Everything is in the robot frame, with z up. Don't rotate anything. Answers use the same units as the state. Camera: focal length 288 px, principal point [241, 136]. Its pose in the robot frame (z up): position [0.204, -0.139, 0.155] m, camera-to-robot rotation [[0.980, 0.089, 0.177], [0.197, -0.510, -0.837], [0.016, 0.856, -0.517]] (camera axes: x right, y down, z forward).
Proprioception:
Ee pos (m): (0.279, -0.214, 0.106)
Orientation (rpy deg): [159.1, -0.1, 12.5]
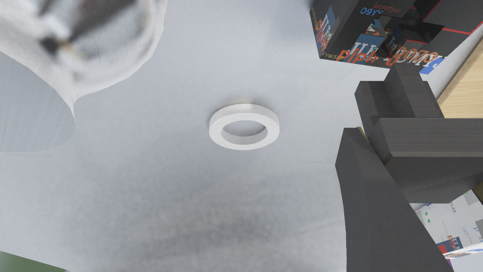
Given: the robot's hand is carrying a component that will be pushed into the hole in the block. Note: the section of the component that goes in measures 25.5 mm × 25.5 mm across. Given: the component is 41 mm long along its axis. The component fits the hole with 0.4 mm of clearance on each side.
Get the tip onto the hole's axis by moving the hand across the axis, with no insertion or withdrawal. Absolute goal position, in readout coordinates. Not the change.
(0.274, -0.194, 0.106)
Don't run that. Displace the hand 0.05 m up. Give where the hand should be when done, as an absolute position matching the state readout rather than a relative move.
(0.279, -0.214, 0.156)
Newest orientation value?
[159.1, -0.1, 12.5]
